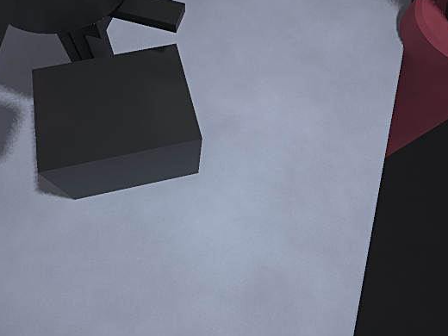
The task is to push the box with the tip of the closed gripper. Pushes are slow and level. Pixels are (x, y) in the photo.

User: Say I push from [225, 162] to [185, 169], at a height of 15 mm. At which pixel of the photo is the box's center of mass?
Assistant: [122, 126]

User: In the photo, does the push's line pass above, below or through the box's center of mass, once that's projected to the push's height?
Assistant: Below it

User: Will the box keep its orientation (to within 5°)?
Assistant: No
